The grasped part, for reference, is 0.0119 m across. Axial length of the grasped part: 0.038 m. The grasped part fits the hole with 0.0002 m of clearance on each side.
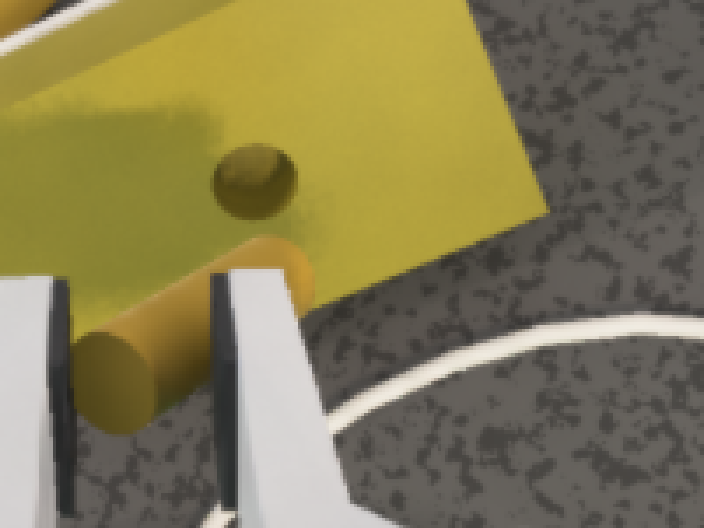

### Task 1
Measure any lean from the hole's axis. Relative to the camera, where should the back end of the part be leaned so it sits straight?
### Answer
Away from the camera

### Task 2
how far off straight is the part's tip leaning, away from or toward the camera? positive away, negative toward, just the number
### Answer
+17°

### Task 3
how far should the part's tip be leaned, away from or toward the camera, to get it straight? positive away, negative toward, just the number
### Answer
-17°

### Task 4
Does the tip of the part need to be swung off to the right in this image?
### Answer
No.
